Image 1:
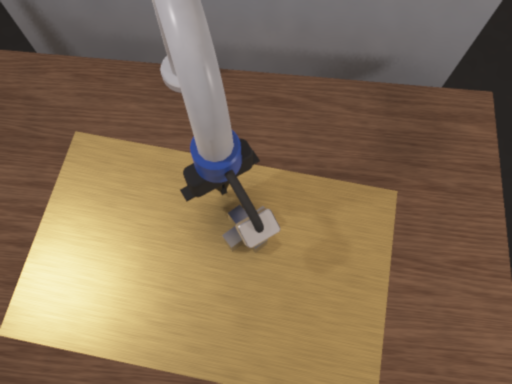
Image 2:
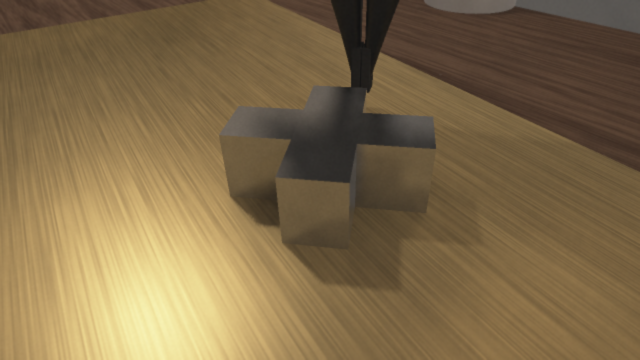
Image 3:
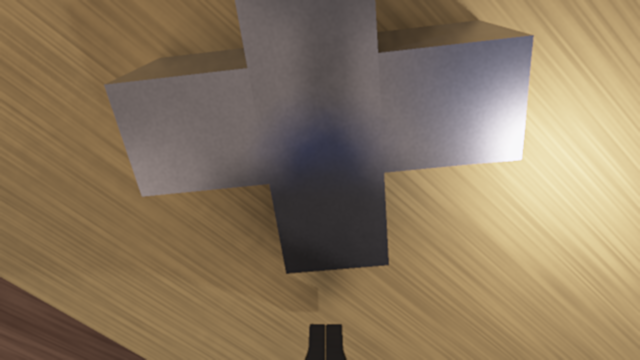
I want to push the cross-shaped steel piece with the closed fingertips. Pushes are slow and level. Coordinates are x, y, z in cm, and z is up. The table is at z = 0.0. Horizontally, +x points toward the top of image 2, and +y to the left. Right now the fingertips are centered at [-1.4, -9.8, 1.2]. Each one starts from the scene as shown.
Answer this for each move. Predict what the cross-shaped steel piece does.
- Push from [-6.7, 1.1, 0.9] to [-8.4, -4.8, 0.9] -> It slides along with almost no turn.
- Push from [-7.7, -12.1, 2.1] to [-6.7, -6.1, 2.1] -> It slides, and turns counterclockwise by about 40° (seen from above).
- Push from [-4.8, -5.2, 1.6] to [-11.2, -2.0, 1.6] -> It slides, and turns counterclockwise by about 35° (seen from above).
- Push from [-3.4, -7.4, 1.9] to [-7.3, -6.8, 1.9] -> It slides, and turns counterclockwise by about 10° (seen from above).
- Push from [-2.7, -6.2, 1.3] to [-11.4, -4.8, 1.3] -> It slides, and turns counterclockwise by about 45° (seen from above).
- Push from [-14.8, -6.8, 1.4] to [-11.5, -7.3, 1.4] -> It slides along with almost no turn.
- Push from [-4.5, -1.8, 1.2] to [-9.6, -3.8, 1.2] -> It slides, and turns counterclockwise by about 20° (seen from above).
